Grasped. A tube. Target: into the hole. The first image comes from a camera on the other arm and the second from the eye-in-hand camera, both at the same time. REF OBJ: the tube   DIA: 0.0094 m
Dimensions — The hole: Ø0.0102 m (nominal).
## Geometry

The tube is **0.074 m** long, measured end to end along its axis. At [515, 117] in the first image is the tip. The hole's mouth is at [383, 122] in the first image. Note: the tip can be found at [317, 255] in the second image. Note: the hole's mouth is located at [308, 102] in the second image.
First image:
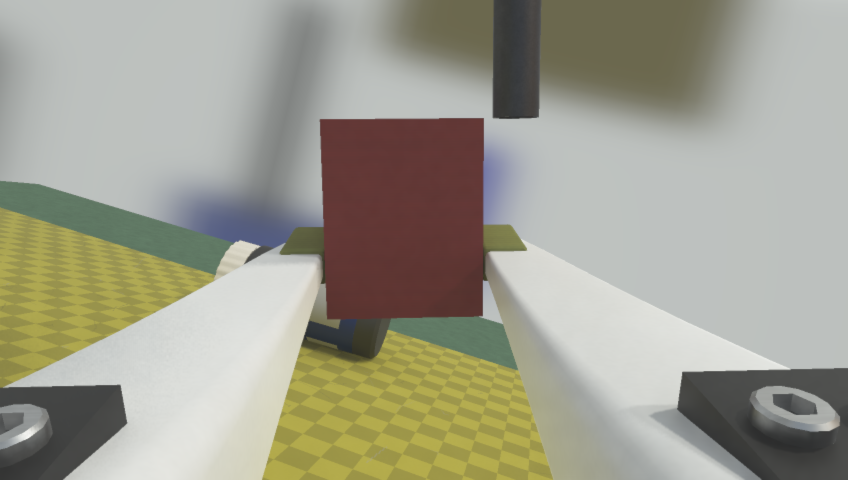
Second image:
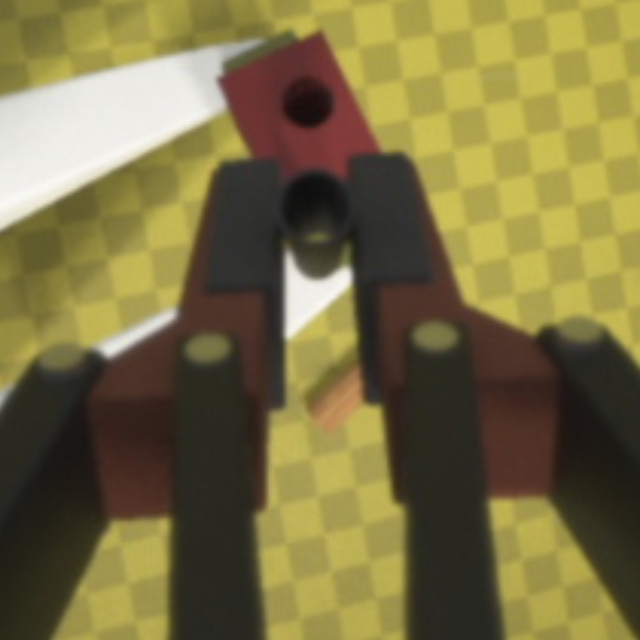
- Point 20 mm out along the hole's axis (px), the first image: [381, 27]
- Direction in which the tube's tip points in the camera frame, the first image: [0.01, 0.99, 0.15]
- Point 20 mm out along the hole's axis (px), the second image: [306, 77]
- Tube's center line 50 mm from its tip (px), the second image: [316, 227]
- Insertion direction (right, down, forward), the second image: [-0.01, 0.17, 0.98]
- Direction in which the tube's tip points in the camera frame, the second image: [-0.01, 0.17, 0.98]
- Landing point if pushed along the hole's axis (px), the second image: [317, 255]
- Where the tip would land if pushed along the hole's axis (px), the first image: [515, 118]
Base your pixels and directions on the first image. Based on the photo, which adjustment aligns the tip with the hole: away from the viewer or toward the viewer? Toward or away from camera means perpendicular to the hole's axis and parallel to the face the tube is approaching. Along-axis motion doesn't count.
Away
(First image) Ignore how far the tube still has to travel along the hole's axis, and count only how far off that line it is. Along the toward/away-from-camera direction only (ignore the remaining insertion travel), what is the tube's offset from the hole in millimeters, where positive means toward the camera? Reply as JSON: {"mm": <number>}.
{"mm": 8.9}
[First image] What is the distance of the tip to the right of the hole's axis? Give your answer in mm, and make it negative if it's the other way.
27.8
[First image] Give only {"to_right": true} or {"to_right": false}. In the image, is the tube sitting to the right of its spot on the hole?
{"to_right": true}
